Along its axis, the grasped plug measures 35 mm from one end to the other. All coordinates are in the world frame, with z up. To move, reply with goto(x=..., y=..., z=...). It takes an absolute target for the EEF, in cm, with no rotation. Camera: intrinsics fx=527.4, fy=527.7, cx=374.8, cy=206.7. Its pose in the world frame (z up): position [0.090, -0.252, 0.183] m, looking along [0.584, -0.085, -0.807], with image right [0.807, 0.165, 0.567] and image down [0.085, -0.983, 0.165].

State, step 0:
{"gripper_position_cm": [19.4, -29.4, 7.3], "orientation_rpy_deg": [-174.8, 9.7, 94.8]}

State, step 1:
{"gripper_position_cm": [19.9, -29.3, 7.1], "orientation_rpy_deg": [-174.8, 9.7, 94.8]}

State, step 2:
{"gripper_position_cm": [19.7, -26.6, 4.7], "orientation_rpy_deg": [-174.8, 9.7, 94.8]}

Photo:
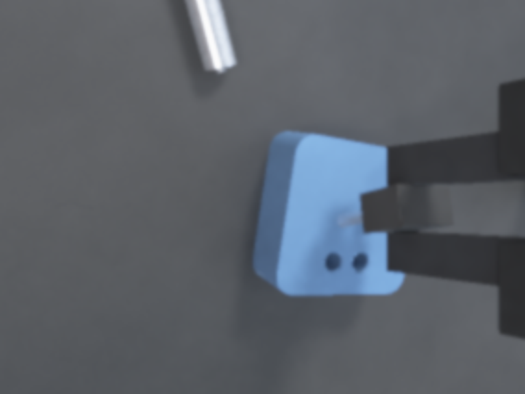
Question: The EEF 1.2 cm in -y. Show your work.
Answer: Now at [19.7, -26.6, 4.7]
Move by [0.0, -1.2, 0.0]
x: 19.7 + 0.0 = 19.7
y: -26.6 - 1.2 = -27.8
z: 4.7 + 0.0 = 4.7
Final answer: goto(x=19.7, y=-27.8, z=4.7)
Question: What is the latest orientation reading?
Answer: [-174.8, 9.7, 94.8]
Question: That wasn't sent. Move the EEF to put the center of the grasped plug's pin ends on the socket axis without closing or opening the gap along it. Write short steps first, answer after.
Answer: Now at [19.7, -26.6, 4.7]
Move by [0.3, -1.7, 0.0]
x: 19.7 + 0.3 = 20.0
y: -26.6 - 1.7 = -28.3
z: 4.7 + 0.0 = 4.7
Final answer: goto(x=20.0, y=-28.3, z=4.7)
